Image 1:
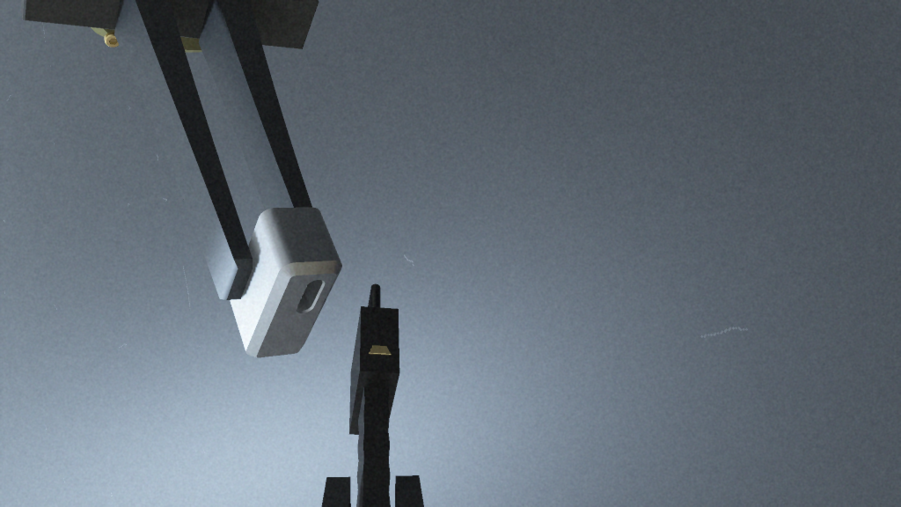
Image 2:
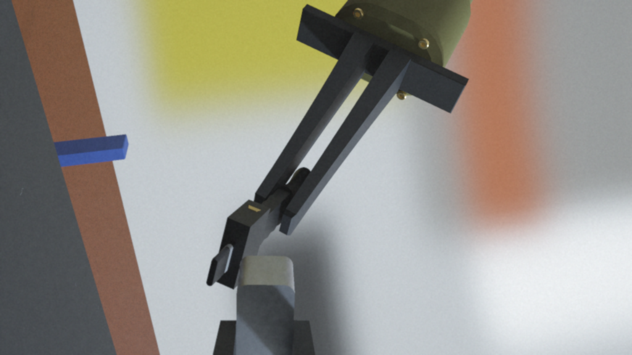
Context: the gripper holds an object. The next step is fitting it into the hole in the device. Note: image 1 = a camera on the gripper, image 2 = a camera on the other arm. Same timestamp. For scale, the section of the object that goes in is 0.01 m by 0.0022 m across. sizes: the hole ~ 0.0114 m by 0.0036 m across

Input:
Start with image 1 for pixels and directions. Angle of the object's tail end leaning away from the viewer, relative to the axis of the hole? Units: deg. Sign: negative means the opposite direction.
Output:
-11.1

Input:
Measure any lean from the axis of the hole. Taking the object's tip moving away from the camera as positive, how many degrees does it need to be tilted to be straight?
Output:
-11.1°

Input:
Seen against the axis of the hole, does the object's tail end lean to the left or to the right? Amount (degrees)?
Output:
17.9 degrees left

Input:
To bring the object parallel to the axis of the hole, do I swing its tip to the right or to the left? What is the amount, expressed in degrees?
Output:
17.9 degrees left

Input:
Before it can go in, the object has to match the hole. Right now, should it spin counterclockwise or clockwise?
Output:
clockwise

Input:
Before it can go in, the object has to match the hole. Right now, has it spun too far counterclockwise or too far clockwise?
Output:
counterclockwise

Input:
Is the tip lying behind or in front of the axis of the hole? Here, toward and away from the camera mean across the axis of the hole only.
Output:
Behind

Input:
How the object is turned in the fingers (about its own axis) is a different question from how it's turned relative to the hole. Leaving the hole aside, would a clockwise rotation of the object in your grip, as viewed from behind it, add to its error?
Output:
Yes

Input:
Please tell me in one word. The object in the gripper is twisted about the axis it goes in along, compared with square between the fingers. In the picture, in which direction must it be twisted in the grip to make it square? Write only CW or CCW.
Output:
CCW

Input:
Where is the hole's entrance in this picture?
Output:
(310, 296)

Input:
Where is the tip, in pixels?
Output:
(373, 297)

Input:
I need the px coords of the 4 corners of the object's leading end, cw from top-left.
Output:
(371, 283), (380, 284), (375, 310), (367, 309)

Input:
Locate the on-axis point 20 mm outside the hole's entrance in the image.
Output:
(338, 371)

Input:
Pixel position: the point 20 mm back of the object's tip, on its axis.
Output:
(373, 368)

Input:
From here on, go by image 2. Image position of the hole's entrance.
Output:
(261, 283)

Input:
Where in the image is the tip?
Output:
(211, 272)

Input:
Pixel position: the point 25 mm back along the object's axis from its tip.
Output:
(246, 238)

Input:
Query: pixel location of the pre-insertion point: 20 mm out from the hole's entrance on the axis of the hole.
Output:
(262, 252)

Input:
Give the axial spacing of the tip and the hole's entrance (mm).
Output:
3

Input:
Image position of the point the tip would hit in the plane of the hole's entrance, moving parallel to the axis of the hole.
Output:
(210, 277)

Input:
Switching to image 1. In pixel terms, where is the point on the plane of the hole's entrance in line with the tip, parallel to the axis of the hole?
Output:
(369, 287)
